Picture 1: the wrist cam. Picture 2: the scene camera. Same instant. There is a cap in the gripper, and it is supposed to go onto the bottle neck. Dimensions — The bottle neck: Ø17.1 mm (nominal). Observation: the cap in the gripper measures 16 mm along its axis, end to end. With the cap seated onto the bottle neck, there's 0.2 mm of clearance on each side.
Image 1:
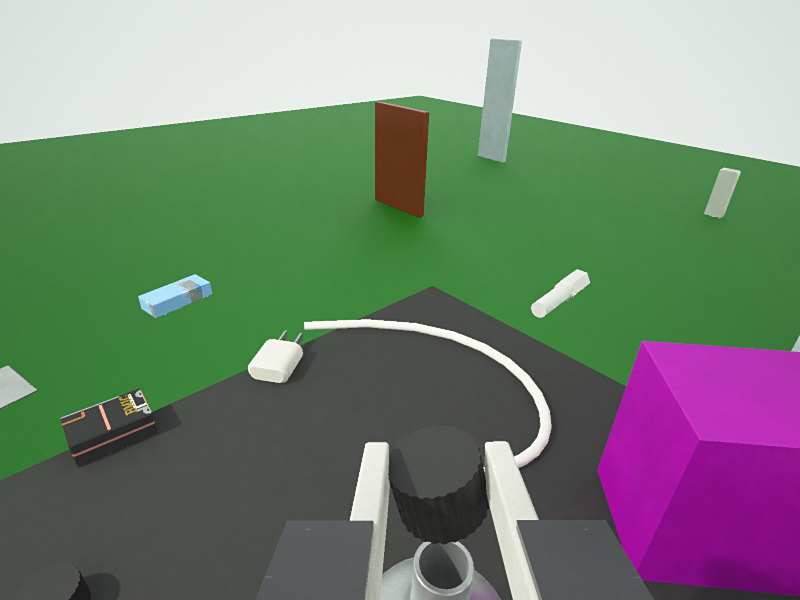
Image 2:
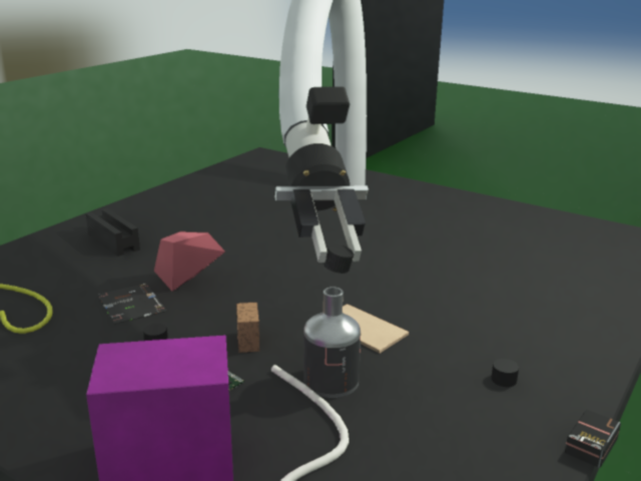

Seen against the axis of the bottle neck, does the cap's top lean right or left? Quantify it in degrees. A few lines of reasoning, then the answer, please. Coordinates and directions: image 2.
Bottom at (336, 266)
10 mm back along its center line: (339, 256)
If it were straight, that would be at (336, 255)
The difference has a component of 2.9 px right
At about 1.18 px/mm, that's 2.9 / 1.18 = 2.5 mm
Its top leans asin(2.5 / 10) = 14° that way, so its bottom points left
Answer: 14 deg right

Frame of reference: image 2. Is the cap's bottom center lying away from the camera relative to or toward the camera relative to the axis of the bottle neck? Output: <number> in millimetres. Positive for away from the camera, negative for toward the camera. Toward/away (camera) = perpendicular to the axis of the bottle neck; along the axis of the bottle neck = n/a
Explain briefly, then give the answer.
Image 2: bottom at (336, 266), bottle neck at (333, 291)
Image 1: bottom at (443, 503), bottle neck at (443, 563)
Let g be the gap along the axis, d the offset away from image 2's camera, and s the offset to the right in image 2
s ≈ 2.0 mm
In image 2 it looks 21.4 mm out along the axis: 0.88 g + 0.47 d = 21.4
In image 1 it looks 13.6 mm out along the axis: 0.52 g - 0.85 d + 0.06 s = 13.6
Solving: g = 24.7 mm, d = -0.7 mm
Answer: -0.7

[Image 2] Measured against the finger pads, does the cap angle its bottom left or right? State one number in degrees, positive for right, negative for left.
-11
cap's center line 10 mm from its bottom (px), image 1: (436, 475)
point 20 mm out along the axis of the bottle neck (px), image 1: (449, 519)
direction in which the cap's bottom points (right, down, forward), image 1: [0.21, 0.87, 0.44]
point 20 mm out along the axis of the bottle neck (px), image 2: (333, 270)
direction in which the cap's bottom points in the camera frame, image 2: [-0.25, 0.88, 0.40]
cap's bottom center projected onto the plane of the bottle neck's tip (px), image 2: (335, 291)
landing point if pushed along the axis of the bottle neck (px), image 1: (437, 559)
